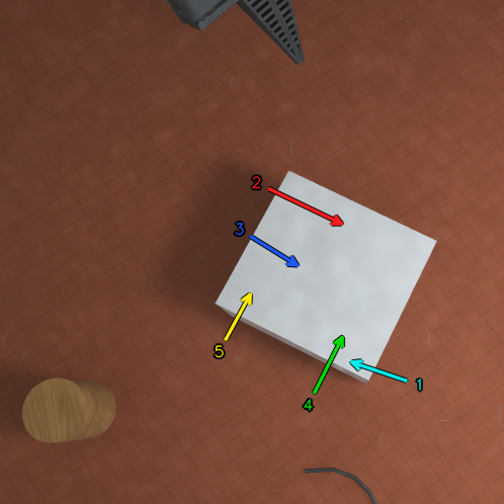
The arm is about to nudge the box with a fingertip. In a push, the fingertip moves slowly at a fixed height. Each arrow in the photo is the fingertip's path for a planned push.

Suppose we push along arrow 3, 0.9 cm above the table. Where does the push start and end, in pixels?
From (251, 236) to (296, 265)

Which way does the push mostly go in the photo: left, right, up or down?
right

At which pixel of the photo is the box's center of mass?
(328, 280)

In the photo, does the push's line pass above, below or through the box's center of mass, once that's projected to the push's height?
Through it

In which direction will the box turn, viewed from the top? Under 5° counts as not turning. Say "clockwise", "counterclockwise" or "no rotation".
no rotation
